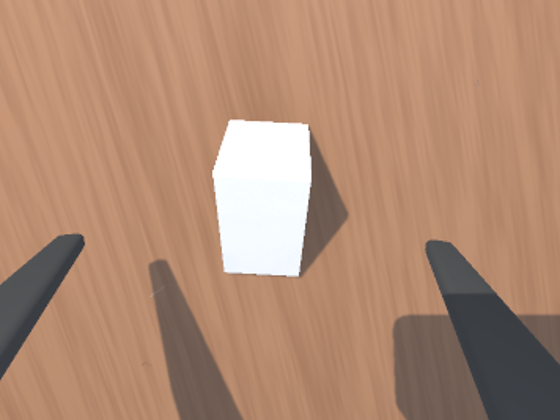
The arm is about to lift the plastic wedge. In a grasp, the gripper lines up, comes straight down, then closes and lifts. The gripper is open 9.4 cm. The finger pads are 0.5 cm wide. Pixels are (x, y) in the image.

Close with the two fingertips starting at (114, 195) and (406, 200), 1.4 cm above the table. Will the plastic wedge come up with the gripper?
Yes
